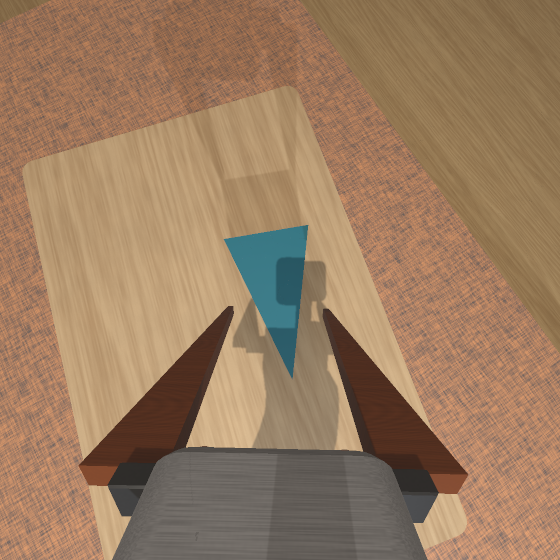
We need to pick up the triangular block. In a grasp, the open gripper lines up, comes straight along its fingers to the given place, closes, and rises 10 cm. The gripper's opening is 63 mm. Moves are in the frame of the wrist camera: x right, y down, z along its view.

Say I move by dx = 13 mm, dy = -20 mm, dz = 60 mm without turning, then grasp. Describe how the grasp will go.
A finger hits the triangular block on the way in.
